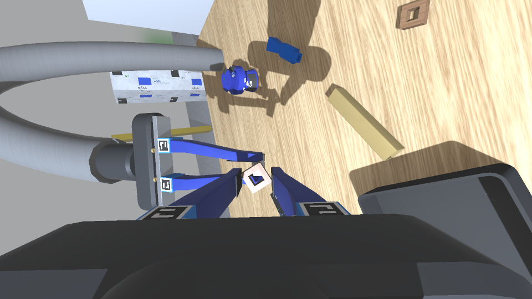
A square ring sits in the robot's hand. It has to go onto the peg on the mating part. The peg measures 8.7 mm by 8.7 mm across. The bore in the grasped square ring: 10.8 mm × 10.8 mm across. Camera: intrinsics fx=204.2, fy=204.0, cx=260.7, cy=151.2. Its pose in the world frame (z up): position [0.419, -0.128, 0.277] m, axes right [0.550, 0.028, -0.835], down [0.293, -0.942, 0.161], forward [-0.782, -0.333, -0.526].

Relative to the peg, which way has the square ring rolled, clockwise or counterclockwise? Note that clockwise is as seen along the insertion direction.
counterclockwise

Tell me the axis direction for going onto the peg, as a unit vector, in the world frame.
[-0.80, -0.23, -0.56]

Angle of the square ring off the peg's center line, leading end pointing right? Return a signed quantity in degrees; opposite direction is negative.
0

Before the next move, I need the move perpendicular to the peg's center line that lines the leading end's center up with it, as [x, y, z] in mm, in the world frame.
[-0.3, 3.8, -1.1]

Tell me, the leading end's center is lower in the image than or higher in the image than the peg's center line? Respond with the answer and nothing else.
lower

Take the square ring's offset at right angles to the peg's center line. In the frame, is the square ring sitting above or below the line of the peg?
Below

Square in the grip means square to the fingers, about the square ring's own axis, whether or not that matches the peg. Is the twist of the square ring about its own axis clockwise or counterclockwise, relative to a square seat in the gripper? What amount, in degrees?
counterclockwise, 31 deg

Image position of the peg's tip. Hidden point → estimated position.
(257, 171)

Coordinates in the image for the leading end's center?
(256, 176)

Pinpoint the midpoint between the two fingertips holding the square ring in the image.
(256, 176)

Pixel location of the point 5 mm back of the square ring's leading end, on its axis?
(256, 177)

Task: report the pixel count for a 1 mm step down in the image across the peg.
1.0

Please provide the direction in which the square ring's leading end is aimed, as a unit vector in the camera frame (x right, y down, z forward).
[0.02, -0.11, 0.99]

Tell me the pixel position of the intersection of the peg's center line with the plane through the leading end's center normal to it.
(257, 171)
